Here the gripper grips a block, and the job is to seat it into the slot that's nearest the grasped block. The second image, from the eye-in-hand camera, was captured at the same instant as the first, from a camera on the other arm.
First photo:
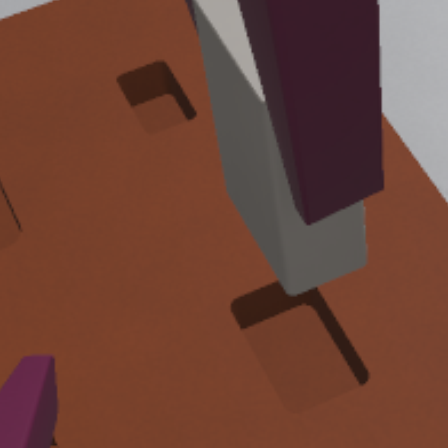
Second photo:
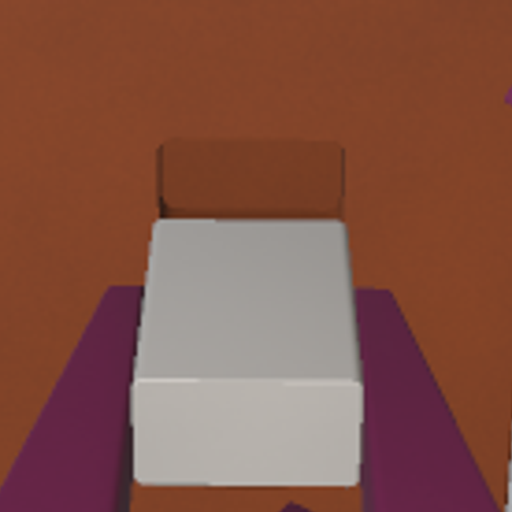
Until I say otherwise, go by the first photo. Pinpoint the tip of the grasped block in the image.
(295, 225)
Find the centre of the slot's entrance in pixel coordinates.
(298, 340)
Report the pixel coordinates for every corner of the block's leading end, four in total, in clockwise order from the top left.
(224, 188), (300, 158), (370, 264), (289, 299)
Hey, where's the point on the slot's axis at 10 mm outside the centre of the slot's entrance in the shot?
(291, 292)
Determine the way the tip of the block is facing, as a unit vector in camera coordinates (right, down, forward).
[0.06, 0.60, 0.80]
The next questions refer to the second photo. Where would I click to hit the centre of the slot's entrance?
(251, 188)
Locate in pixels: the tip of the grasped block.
(249, 266)
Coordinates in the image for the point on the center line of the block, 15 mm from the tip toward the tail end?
(248, 343)
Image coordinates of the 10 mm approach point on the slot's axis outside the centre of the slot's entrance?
(250, 229)
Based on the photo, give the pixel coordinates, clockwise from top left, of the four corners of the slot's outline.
(157, 137), (346, 140), (342, 238), (158, 235)
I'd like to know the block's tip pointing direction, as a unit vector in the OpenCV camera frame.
[-0.02, -0.42, 0.91]
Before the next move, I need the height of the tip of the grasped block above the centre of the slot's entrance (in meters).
0.022
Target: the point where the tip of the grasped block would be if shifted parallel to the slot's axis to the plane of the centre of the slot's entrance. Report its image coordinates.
(251, 175)
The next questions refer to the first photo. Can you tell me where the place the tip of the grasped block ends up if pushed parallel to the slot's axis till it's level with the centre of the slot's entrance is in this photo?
(308, 335)
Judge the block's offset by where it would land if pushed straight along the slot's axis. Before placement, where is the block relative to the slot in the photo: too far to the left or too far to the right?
It's too far to the right.
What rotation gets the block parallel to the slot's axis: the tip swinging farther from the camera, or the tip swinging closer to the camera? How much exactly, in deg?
0 degrees
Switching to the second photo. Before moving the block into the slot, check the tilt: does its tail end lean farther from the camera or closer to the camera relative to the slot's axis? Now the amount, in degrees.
0 degrees
